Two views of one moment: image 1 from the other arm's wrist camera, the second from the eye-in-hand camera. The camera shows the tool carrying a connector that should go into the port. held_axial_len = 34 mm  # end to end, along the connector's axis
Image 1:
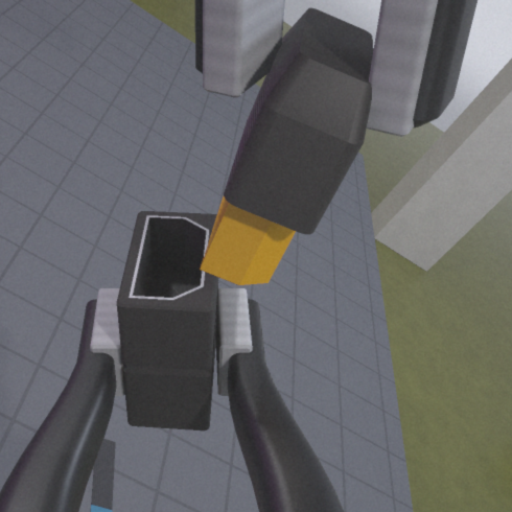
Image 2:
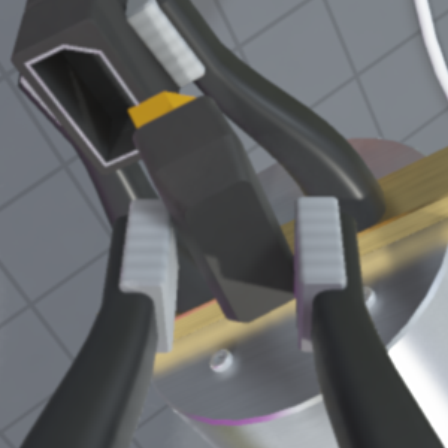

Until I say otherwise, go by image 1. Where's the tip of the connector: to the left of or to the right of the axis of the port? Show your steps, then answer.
Tip at (242, 244), port at (172, 255)
Gap along the axis ≈ 10.1 mm
Pushed straight in, it lands at (239, 292)
Its miss has a component of 67.3 px right
Scale that way ≈ 5.73 px/mm
Offset = 67.3 / 5.73 = 11.7 mm
Answer: right

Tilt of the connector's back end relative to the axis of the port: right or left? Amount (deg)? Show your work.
Tip at (242, 244)
30 mm back along its center line: (326, 69)
If it were straight, that would be at (253, 59)
The difference has a component of 74.0 px right
At about 7.62 px/mm, that's 74.0 / 7.62 = 9.7 mm
Its back end leans asin(9.7 / 30) = 19° that way, so its tip points left
Answer: 19 deg right

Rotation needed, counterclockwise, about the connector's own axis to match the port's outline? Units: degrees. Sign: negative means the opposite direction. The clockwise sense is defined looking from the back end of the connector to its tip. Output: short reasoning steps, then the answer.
Across its tip, its midline runs from (211, 231) to (272, 256)
Matched to the port, that would run from (211, 233) to (272, 254)
So it's rolled about 7° clockwise
Answer: +7

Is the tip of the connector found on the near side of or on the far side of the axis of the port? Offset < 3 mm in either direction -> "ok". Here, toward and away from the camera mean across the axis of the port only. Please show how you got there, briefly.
Image 1: tip at (242, 244), port at (172, 255)
Image 2: tip at (185, 150), port at (97, 103)
Let g be the gap along the axis, d the offset away from image 1's camera, and s the offset to the right in image 1
s ≈ 11.8 mm
In image 1 it looks 1.6 mm out along the axis: 0.79 g + 0.61 d - 0.04 s = 1.6
In image 2 it looks 5.1 mm out along the axis: 0.58 g - 0.6 d - 0.56 s = 5.1
Solving: g = 10.1 mm, d = -9.7 mm
Answer: near side
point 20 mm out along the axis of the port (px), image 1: (170, 156)
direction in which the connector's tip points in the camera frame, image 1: [-0.32, 0.71, 0.63]
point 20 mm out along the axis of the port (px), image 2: (86, 177)
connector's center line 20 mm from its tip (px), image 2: (218, 207)
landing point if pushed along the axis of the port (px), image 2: (187, 114)
